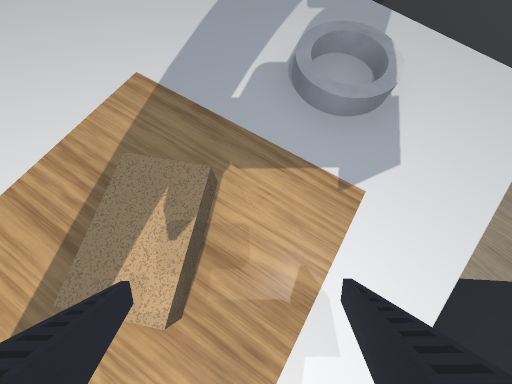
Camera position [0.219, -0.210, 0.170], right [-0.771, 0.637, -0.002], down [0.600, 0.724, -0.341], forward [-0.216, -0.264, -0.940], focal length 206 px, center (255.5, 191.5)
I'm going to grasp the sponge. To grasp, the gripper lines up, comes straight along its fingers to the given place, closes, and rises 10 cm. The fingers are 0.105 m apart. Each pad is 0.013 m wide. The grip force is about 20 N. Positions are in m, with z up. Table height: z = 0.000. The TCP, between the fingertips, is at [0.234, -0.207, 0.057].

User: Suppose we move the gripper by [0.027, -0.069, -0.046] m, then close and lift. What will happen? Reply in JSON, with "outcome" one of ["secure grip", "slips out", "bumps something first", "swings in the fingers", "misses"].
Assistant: {"outcome": "secure grip"}

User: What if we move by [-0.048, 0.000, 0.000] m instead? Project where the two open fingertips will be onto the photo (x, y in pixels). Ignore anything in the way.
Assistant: [209, 231] and [400, 229]

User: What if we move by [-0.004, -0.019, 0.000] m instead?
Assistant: [121, 256] and [319, 253]

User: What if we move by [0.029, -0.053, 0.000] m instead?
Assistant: [36, 246] and [231, 244]

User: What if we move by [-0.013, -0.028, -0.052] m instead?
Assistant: [166, 242] and [300, 241]
